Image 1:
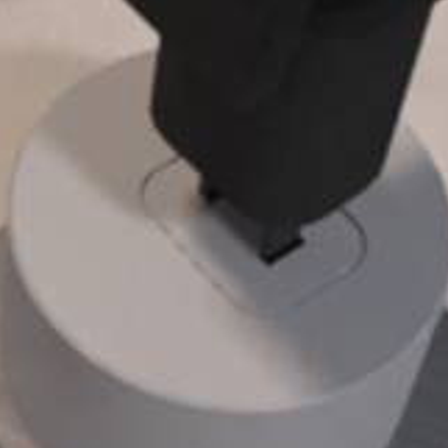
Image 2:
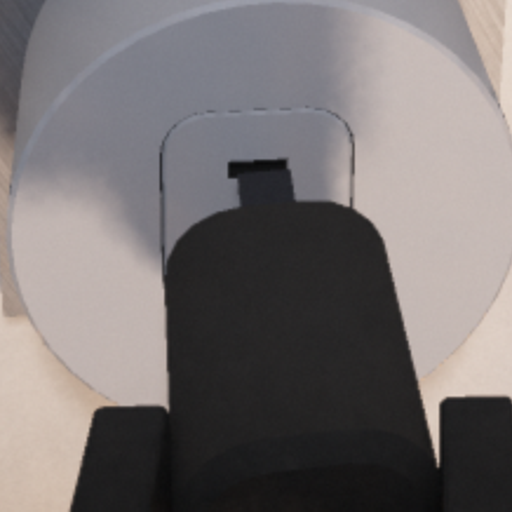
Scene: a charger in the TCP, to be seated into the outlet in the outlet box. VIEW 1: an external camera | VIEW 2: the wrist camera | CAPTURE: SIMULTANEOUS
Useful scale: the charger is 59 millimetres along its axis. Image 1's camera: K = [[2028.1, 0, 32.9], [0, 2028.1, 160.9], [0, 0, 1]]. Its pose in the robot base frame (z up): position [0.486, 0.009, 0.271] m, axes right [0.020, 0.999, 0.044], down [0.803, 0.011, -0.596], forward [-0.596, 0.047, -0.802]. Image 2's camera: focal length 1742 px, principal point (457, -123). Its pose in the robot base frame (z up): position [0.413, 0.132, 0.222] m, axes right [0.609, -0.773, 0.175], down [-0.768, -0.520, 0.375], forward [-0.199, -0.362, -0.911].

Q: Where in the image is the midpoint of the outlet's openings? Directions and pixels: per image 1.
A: (252, 218)
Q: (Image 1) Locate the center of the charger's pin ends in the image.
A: (247, 215)
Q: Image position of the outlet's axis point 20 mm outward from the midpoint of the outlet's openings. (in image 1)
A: (272, 130)
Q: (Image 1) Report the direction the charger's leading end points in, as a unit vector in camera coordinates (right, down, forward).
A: [-0.04, 0.60, 0.80]
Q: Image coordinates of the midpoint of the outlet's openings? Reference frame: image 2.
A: (257, 214)
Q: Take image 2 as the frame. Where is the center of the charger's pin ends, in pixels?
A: (266, 220)
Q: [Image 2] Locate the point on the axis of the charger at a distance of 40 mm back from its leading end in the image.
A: (295, 442)
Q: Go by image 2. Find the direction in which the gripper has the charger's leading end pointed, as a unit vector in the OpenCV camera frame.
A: [-0.17, -0.37, 0.91]
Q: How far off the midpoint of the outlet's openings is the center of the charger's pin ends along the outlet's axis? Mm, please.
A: 1.1 mm
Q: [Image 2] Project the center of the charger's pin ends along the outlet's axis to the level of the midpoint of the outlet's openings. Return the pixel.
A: (265, 215)
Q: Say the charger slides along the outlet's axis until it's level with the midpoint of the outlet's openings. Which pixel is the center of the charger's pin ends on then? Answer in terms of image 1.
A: (246, 219)
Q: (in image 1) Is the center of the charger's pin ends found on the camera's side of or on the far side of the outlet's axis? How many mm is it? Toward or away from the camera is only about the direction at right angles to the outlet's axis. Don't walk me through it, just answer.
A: Camera's side, 0.5 mm
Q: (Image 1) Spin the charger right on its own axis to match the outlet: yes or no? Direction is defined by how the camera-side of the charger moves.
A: No
